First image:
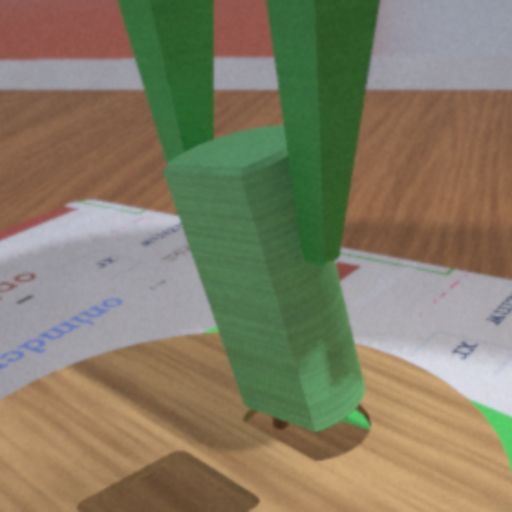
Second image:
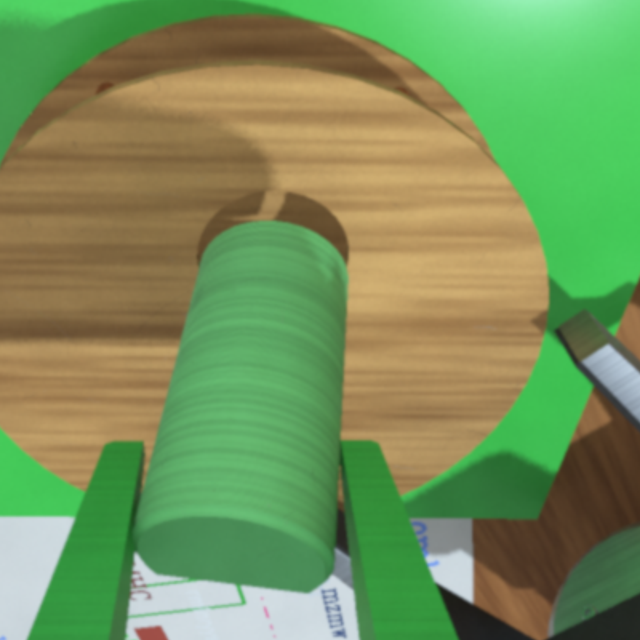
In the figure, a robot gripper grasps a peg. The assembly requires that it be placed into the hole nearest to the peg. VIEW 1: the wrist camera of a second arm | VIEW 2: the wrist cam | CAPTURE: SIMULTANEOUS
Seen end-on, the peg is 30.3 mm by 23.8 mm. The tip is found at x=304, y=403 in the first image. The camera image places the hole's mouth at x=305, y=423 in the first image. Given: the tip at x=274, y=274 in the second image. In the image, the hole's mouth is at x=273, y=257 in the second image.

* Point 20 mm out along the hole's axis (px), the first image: x=302, y=351
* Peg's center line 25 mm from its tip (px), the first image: x=277, y=312
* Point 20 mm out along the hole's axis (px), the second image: x=276, y=317
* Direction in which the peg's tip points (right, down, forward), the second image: [0.13, -0.72, 0.69]
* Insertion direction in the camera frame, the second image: [-0.01, -0.61, 0.79]
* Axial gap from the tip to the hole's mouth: 5.9 mm
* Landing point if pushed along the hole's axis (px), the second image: x=273, y=258
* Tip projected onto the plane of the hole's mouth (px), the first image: x=305, y=423

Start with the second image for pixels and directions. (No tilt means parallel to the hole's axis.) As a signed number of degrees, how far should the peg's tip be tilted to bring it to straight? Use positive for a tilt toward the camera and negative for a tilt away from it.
-8°

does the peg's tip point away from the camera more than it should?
no

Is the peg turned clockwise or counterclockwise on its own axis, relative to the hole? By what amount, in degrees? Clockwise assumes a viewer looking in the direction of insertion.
1° counterclockwise

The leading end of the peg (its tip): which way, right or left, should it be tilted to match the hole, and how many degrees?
Left, 8°

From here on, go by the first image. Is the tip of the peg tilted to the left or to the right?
The tip is tilted to the right.

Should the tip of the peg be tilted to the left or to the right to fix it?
The tip should be tilted to the left.
